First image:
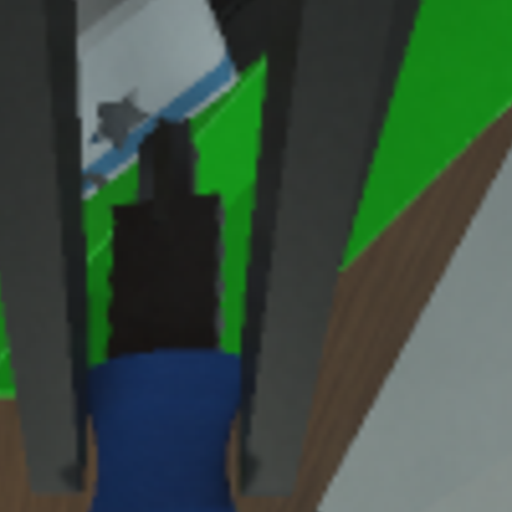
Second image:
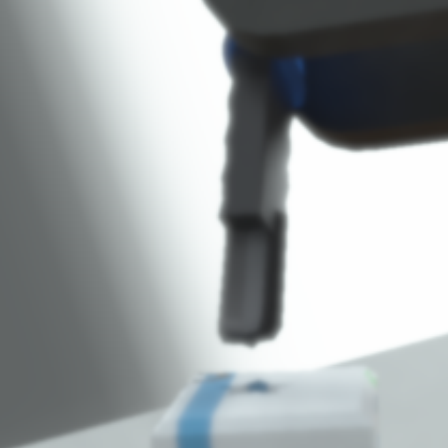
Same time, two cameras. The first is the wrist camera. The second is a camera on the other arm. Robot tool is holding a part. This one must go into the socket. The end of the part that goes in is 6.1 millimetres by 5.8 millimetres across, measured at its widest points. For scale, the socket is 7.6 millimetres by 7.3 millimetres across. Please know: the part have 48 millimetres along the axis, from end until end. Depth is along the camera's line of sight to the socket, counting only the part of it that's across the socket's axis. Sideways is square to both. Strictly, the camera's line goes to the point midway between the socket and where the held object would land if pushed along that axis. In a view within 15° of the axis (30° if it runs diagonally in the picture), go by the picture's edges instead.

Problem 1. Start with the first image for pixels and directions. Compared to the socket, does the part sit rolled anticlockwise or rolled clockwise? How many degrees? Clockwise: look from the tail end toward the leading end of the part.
9° clockwise
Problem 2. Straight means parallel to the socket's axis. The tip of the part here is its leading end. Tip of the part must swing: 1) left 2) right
1
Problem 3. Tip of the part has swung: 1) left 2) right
2
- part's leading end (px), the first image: [170, 131]
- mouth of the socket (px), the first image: [118, 120]
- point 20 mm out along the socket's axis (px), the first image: [218, 241]
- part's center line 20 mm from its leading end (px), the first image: [166, 299]
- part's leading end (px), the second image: [246, 339]
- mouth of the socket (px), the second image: [255, 387]
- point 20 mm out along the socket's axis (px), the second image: [248, 170]
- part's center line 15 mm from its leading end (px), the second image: [256, 191]
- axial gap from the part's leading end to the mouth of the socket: 5.0 mm
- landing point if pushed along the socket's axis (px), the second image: [248, 395]
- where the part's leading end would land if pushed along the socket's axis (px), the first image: [145, 102]
